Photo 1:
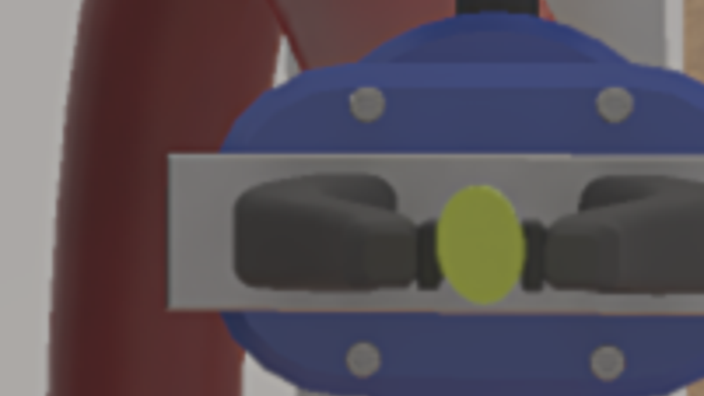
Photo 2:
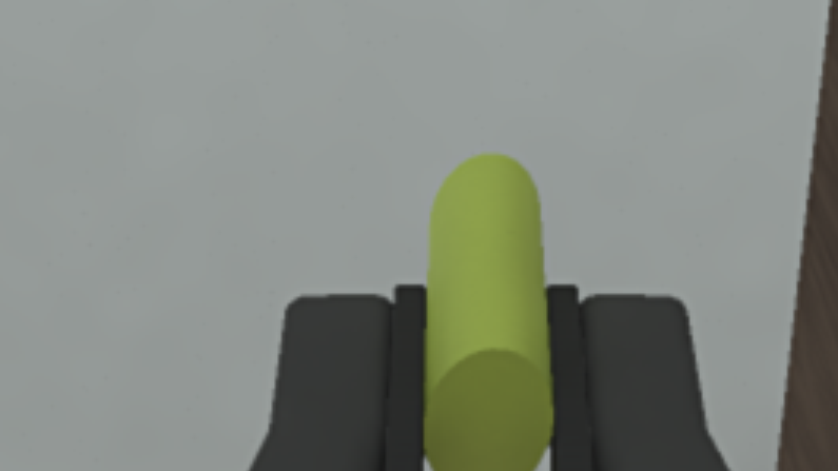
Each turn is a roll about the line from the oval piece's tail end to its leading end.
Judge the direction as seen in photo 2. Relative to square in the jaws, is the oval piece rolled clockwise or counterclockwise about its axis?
Clockwise
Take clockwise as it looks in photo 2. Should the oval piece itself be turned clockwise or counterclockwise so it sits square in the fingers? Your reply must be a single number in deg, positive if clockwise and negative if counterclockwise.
-10.2
